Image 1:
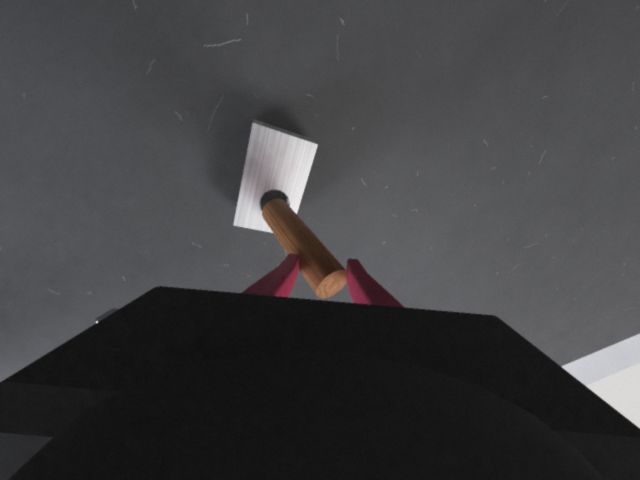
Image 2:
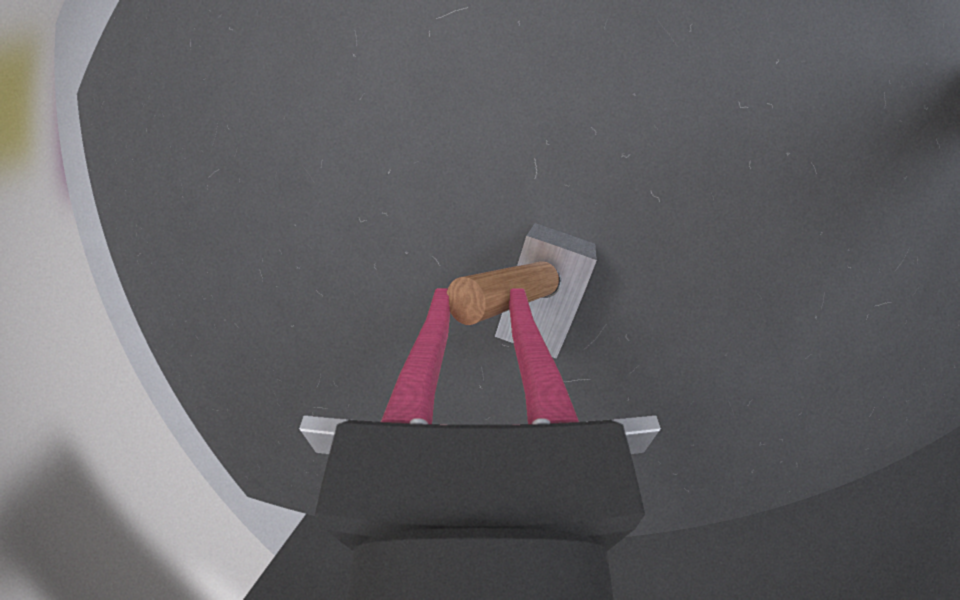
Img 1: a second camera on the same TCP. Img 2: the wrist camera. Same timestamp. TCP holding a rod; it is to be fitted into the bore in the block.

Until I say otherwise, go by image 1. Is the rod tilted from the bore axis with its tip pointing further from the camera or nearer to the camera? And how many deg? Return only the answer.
Nearer, 13°
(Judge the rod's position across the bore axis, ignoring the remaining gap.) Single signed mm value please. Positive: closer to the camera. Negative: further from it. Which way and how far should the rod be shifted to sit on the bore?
3
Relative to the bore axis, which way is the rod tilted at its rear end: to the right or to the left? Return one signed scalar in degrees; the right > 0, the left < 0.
17
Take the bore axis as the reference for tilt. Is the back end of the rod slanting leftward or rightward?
It slants rightward.
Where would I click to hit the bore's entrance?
(274, 204)
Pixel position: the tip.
(275, 211)
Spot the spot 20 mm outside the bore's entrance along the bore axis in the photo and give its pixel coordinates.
(276, 214)
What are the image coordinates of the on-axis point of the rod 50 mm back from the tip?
(309, 254)
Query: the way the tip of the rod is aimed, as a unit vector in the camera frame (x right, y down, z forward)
[-0.52, -0.58, 0.63]
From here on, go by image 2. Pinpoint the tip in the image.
(542, 278)
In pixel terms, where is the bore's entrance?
(543, 281)
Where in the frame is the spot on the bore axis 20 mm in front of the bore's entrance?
(539, 293)
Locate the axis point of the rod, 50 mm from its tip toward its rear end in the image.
(498, 291)
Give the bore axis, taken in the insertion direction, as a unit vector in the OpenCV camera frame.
[0.27, -0.39, 0.88]
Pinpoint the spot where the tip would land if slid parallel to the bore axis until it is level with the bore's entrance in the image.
(543, 275)
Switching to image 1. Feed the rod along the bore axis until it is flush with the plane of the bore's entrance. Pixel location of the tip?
(274, 208)
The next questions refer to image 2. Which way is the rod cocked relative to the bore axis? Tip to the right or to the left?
Right
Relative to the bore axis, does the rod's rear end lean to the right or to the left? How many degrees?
Left, 21°
